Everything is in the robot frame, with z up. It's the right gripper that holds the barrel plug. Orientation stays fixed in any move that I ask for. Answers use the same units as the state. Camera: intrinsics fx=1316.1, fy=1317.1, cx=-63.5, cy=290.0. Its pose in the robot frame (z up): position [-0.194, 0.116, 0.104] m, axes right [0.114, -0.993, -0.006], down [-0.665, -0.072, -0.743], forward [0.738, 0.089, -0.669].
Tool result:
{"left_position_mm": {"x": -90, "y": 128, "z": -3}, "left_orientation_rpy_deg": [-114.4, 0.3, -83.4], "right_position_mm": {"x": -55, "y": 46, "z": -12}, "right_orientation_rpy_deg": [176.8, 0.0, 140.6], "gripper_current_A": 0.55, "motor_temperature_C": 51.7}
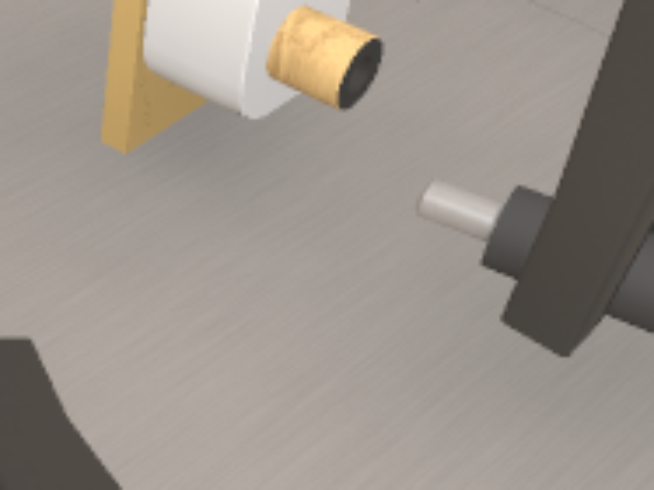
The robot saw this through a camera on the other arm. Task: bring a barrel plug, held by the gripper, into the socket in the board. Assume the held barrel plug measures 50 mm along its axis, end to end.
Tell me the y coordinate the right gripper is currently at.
46 mm
